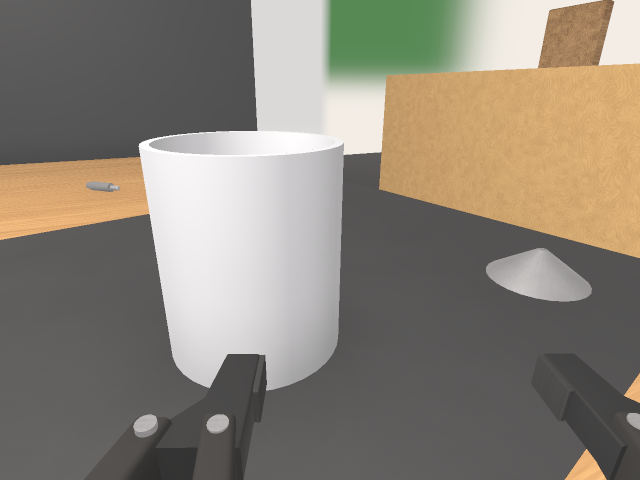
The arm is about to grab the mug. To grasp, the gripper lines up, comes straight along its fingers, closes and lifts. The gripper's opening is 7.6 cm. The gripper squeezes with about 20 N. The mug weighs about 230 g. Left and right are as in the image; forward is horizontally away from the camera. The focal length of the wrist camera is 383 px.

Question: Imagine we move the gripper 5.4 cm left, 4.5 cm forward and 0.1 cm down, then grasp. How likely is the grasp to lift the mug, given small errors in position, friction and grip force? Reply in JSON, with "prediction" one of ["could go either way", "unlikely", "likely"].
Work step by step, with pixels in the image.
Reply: Open fingertips: (142, 291) and (336, 291)
Their height above the table: 3.9 cm
Way in: clear.
The fingers overlap it by 1.2 cm from their tips.
They meet a corner or a slope.
That's too steep for friction to hold.
Answer: {"prediction": "unlikely"}

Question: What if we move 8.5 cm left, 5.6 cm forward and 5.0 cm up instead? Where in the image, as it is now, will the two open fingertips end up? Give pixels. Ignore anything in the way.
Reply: (50, 155) and (257, 156)

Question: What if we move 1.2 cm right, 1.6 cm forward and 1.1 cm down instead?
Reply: (310, 363) and (539, 362)
